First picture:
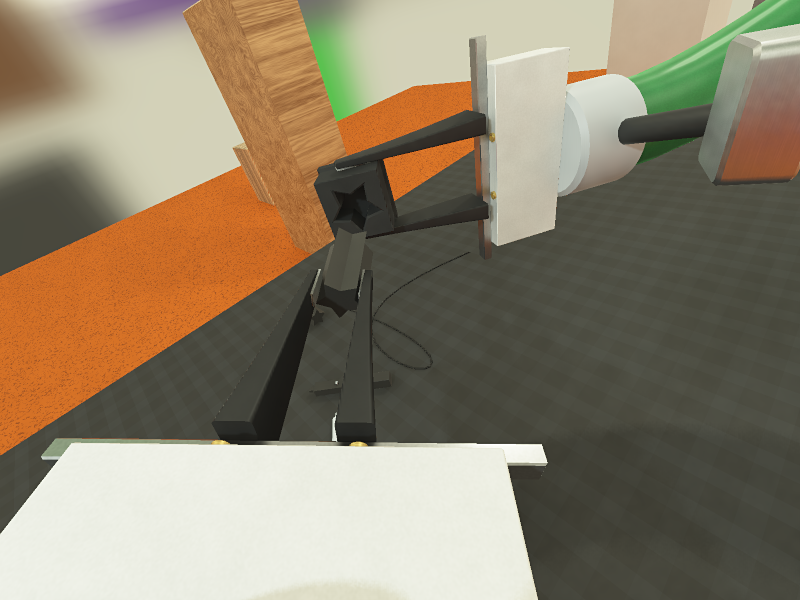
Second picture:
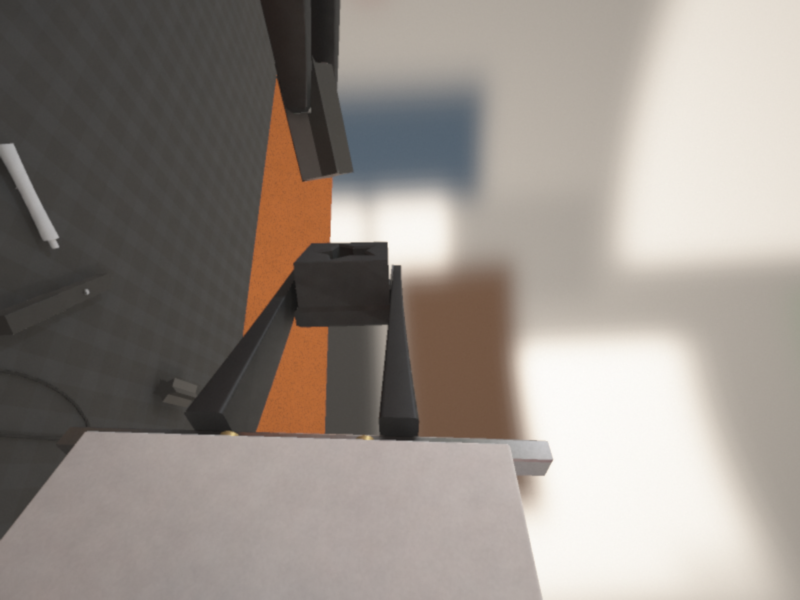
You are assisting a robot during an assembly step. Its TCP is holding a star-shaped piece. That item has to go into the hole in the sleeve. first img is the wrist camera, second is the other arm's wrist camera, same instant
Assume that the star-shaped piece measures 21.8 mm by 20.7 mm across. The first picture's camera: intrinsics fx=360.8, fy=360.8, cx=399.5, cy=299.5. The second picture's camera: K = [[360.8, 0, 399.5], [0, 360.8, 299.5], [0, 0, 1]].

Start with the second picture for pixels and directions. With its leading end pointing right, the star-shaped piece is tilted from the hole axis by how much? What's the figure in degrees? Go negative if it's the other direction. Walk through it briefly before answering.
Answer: Leading end at (325, 177)
20 mm back along its center line: (313, 122)
If it were straight, that would be at (321, 121)
The difference has a component of 7.9 px left
At about 2.68 px/mm, that's 7.9 / 2.68 = 2.9 mm
Its tail end leans asin(2.9 / 20) = 8° that way, so its leading end points right
Answer: +8

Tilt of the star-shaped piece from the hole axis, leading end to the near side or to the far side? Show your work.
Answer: If it were straight, the star-shaped piece would be seen about 88° from end-on
It's seen about 93° from end-on
Its tail end leans 93 - 88 = 5° to the far side, so its leading end points to the near side
Answer: near side

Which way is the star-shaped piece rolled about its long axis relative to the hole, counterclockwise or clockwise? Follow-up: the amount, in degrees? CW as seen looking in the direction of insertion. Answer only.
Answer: 22° clockwise
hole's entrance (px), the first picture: (355, 208)
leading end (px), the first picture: (352, 244)
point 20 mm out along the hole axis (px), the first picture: (350, 224)
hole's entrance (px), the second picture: (345, 250)
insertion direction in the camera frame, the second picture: [0.01, 0.93, 0.36]
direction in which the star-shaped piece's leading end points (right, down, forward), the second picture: [0.17, 0.94, 0.30]
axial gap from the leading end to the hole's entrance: 30.0 mm
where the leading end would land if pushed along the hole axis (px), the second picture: (331, 250)
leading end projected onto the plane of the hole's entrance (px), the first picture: (358, 218)

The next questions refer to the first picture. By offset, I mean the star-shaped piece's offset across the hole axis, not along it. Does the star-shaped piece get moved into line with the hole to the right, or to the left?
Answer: left

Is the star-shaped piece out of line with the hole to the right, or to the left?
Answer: right
